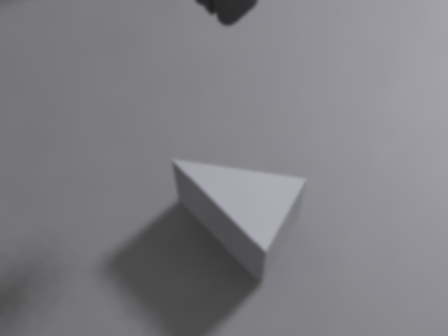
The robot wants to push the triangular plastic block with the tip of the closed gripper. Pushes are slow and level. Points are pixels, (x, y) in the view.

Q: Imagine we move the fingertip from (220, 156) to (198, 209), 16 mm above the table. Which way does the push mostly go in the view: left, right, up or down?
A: down

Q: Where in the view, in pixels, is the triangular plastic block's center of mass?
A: (246, 215)

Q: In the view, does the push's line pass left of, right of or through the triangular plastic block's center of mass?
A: Left of it

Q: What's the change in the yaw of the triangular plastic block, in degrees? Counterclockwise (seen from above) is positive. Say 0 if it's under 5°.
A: 44
